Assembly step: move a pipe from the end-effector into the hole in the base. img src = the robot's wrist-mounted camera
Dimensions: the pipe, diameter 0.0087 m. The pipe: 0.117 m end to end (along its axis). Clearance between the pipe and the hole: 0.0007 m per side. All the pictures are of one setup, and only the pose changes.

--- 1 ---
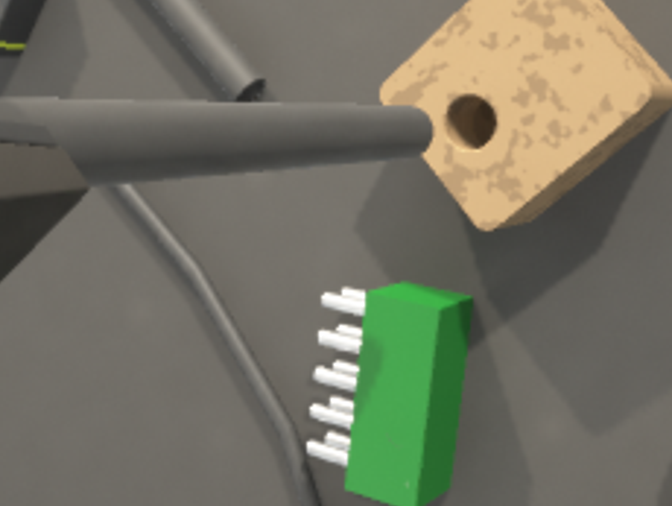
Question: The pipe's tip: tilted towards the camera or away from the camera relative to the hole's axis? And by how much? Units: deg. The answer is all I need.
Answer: away, 4°
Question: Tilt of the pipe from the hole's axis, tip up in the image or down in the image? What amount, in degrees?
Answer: 0°
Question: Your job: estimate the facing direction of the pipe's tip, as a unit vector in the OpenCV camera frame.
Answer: [0.51, -0.06, 0.86]

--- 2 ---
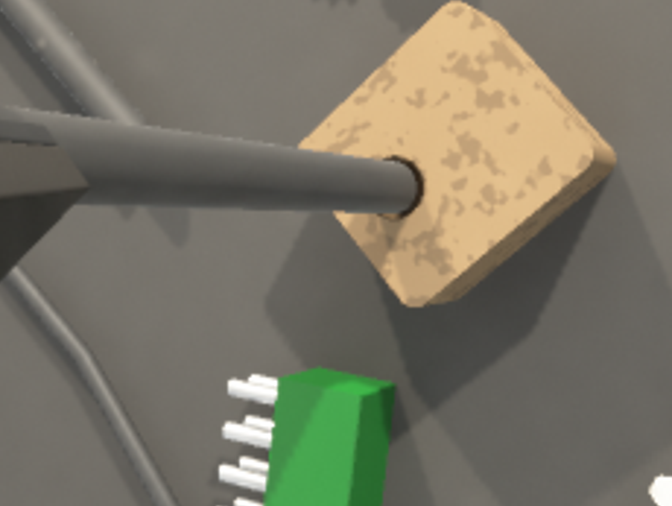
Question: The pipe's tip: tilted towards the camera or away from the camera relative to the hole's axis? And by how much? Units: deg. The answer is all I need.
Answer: 0°
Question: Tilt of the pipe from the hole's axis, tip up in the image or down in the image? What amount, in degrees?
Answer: 0°
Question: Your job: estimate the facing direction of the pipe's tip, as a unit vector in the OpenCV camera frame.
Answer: [0.48, 0.02, 0.88]

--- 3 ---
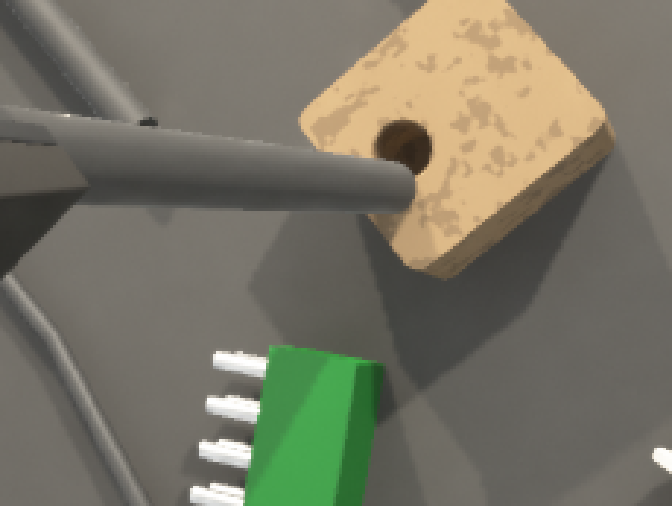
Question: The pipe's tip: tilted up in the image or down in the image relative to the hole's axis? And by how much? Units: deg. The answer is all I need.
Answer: up, 7°
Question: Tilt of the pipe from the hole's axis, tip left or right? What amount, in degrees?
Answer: right, 5°
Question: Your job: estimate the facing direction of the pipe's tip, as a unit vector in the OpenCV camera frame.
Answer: [0.48, 0.02, 0.88]

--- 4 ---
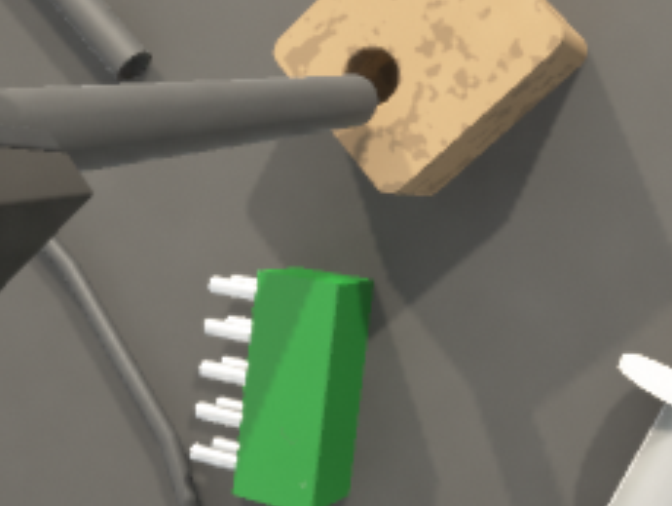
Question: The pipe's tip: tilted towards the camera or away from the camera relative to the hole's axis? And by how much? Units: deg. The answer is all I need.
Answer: away, 5°
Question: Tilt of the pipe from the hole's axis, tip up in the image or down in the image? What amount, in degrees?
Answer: up, 6°
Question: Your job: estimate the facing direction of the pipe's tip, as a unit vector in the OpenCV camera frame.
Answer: [0.43, -0.11, 0.90]

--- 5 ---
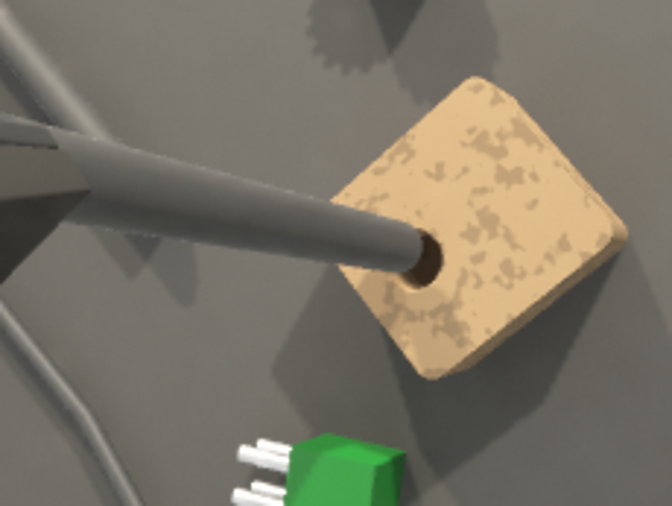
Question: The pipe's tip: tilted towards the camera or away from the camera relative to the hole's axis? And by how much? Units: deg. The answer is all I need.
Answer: towards, 3°
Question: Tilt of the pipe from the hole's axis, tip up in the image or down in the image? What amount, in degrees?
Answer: down, 3°
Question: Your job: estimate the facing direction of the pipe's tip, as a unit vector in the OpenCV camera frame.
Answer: [0.48, 0.12, 0.87]

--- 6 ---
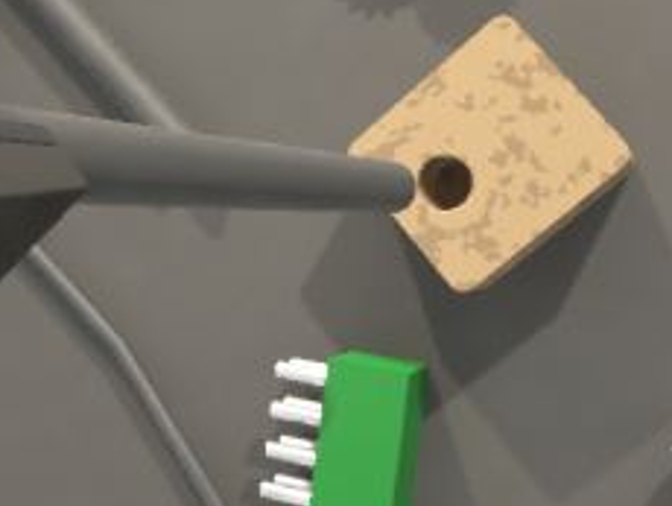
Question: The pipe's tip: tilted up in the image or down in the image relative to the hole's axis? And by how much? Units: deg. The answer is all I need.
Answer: up, 1°
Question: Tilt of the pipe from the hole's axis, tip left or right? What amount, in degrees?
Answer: right, 7°
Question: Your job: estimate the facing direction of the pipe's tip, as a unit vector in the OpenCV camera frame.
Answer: [0.48, 0.02, 0.88]

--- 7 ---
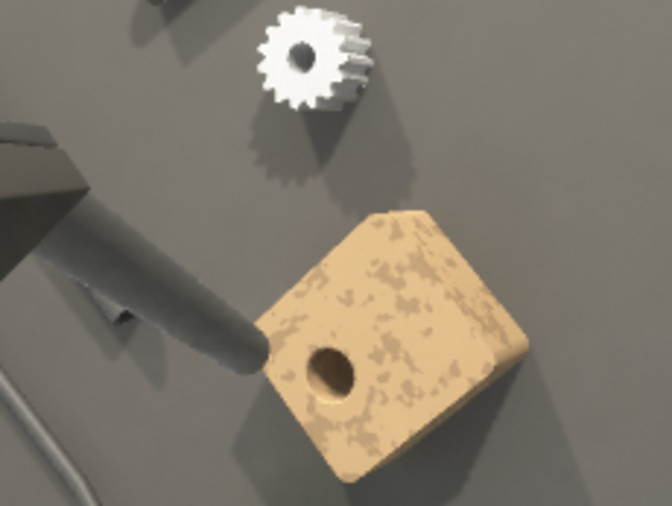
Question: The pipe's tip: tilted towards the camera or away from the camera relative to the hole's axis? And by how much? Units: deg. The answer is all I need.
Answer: away, 23°
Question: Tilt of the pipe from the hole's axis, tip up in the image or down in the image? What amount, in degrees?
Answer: down, 12°
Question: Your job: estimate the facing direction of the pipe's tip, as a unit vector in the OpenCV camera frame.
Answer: [0.24, 0.29, 0.93]
